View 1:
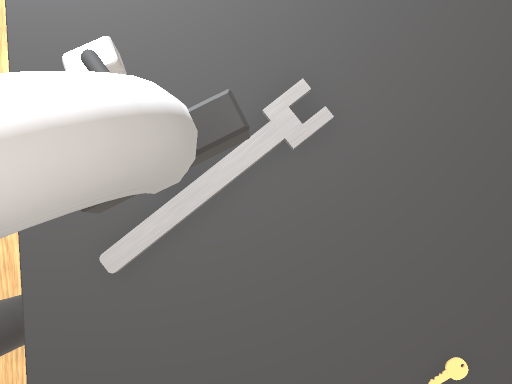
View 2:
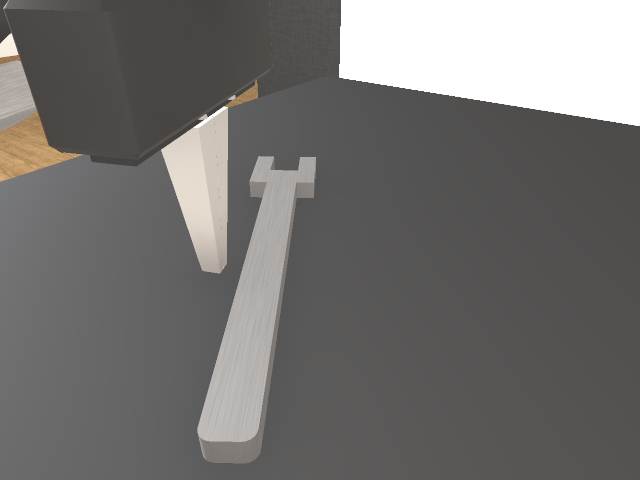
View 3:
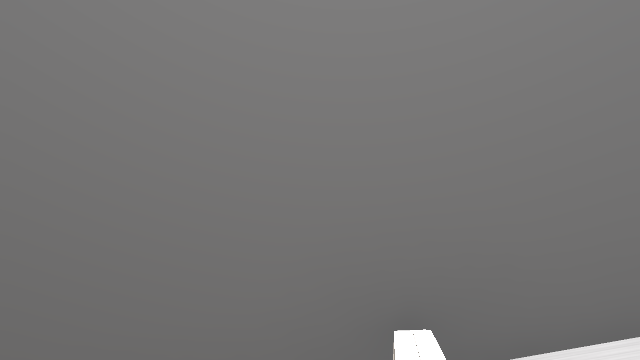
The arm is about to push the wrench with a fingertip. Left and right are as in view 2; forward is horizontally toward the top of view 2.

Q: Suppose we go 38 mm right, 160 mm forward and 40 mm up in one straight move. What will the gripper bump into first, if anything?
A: Nothing
